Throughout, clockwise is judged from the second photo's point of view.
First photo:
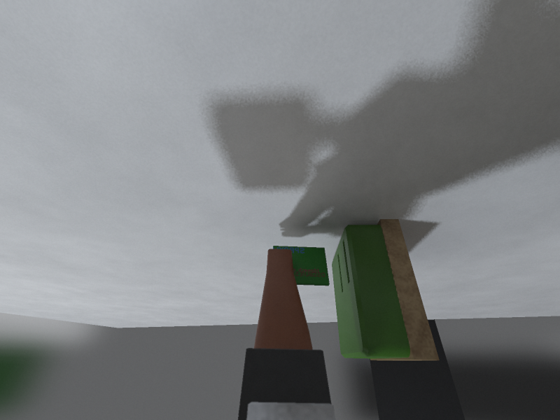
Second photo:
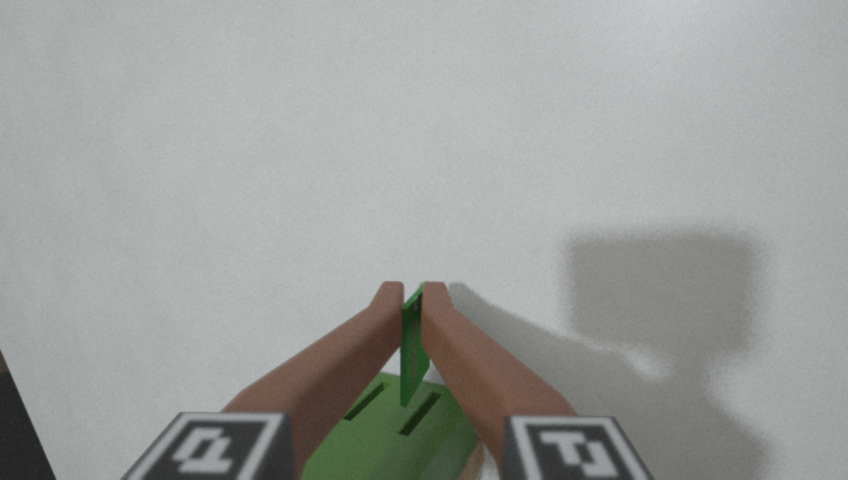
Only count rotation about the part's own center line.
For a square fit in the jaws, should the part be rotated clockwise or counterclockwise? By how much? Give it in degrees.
17° counterclockwise

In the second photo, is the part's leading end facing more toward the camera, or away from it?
Away
